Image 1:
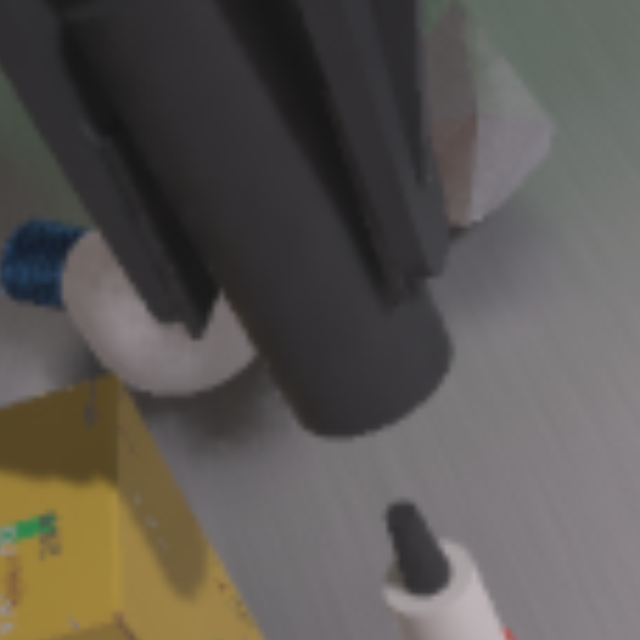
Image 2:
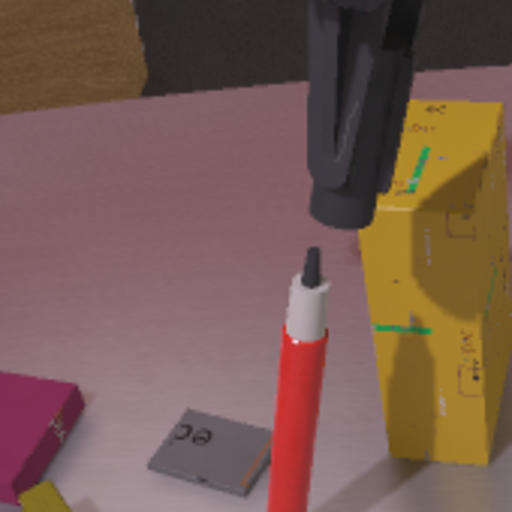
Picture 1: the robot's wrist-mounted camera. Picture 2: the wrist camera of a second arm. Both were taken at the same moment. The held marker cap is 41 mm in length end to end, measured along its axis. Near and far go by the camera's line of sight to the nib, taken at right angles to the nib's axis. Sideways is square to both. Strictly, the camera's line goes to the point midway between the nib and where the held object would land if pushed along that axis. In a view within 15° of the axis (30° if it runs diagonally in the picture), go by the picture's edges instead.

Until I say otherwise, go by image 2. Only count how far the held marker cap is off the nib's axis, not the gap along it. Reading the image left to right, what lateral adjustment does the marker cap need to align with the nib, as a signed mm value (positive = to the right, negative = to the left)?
-5 mm
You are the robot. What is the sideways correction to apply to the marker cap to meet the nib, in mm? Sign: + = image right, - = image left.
-5 mm
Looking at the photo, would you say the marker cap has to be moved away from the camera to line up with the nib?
Yes
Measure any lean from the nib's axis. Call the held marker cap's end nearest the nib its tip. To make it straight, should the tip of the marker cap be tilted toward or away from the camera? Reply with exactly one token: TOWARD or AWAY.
AWAY
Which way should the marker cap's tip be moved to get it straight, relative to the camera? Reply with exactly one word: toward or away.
away
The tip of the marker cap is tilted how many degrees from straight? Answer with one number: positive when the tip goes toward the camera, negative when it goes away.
+5°
